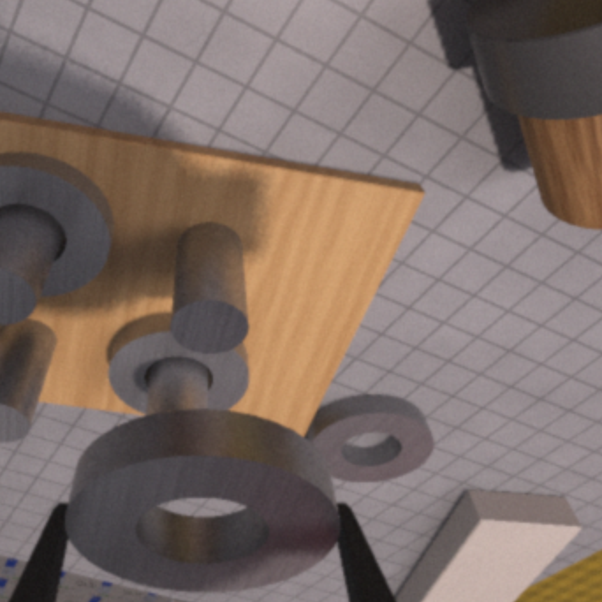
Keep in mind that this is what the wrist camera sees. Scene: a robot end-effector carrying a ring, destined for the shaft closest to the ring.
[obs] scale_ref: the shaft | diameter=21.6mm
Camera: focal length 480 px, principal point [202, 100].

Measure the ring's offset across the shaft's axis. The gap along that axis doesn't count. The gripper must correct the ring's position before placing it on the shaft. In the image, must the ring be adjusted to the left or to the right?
To the right

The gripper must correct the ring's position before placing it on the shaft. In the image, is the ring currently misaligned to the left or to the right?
To the left
